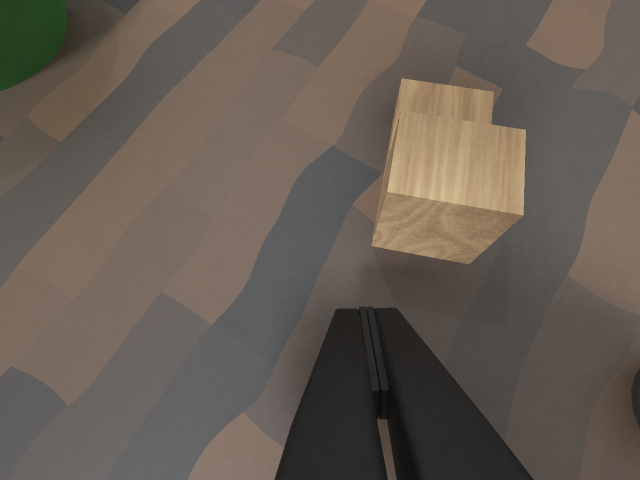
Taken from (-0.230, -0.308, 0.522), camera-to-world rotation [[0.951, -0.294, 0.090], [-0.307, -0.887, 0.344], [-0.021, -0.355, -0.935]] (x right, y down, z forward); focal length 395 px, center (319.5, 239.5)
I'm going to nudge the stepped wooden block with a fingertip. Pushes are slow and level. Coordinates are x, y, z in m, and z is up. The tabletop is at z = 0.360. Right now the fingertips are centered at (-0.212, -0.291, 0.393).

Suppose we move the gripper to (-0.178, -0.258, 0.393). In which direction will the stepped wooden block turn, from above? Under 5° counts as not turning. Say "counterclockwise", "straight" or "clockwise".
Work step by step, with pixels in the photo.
The push goes from (365, 319) to (423, 202).
In the photo, it goes mostly up.
The center of mass is at (438, 174). Projected to the push's height, it's at (447, 156).
The push's line passes through the center of mass.
Pushing up, through the center of mass, slides it with almost no turn.
Answer: straight
